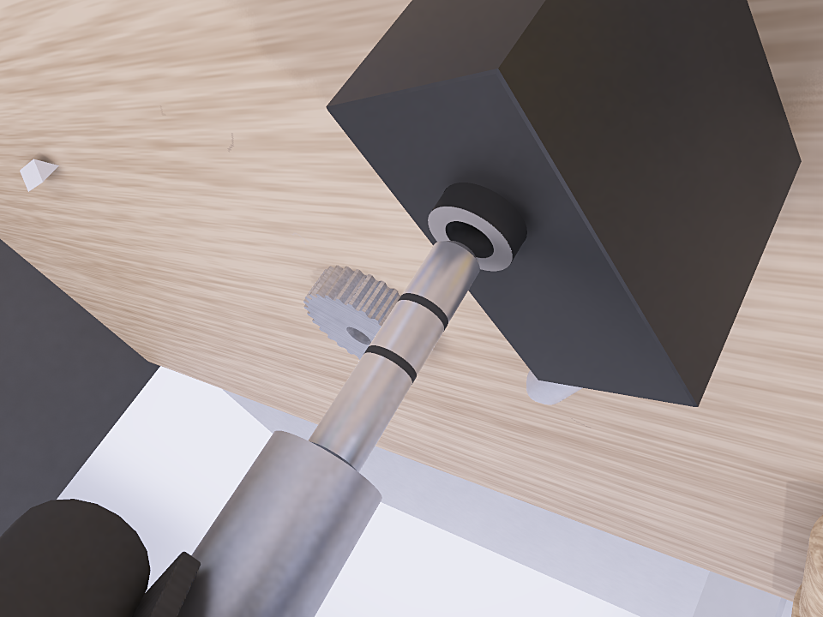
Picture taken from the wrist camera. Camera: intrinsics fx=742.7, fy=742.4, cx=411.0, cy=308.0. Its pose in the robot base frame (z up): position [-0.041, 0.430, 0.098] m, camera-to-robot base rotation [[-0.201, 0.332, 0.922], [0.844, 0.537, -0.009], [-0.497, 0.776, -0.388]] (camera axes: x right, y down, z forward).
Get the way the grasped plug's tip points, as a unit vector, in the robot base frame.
[0.02, -0.01, -1.00]
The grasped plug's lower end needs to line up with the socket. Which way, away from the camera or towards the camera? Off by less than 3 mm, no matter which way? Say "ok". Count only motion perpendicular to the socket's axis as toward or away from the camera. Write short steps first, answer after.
Tip at (459, 253), socket at (469, 239)
Gap along the axis ≈ 1.9 mm
Pushed straight in, it lands at (467, 241)
Its miss has a component of 2.4 px away from the camera
Scale that way ≈ 4.09 px/mm
Offset = 2.4 / 4.09 = 0.6 mm
Answer: ok
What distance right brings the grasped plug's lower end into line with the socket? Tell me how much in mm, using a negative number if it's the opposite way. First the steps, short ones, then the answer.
Tip at (459, 253), socket at (469, 239)
Gap along the axis ≈ 1.9 mm
Pushed straight in, it lands at (467, 241)
Its miss has a component of 0.9 px left
Scale that way ≈ 8.24 px/mm
Offset = 0.9 / 8.24 = 0.1 mm
Answer: 0.1
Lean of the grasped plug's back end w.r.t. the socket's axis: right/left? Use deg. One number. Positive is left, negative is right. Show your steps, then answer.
Tip at (459, 253)
30 mm back along its center line: (327, 466)
If it were straight, that would be at (325, 466)
The difference has a component of 2.0 px right
At about 9.55 px/mm, that's 2.0 / 9.55 = 0.2 mm
Its back end leans asin(0.2 / 30) = 0° that way
Answer: 0
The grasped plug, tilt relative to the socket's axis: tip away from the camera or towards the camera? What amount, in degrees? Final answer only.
1° away
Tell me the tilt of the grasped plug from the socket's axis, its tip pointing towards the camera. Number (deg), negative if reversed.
-1
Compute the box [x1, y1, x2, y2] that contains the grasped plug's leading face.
[443, 240, 476, 265]
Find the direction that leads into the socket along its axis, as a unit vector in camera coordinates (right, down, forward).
[0.50, -0.78, 0.39]
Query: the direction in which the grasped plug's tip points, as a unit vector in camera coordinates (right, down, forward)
[0.49, -0.77, 0.41]
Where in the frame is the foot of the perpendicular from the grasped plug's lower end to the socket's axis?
(461, 251)
